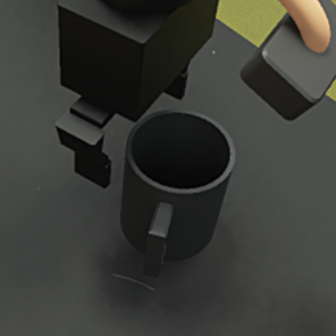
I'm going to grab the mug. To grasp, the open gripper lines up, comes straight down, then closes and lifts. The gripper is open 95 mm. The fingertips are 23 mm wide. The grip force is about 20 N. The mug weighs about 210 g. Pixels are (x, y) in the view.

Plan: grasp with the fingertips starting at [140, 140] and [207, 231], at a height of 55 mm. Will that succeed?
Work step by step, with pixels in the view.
Way in: clear.
The fingers overlap it by 35 mm from their tips.
Width at the pads: 76 mm
Once gripped, the pads press on it head-on.
Weight: about 210 g
Center of mass: [170, 198], 3 mm horizontally from the middle of where it's gripped
The pads can hold that.
Answer: Yes.
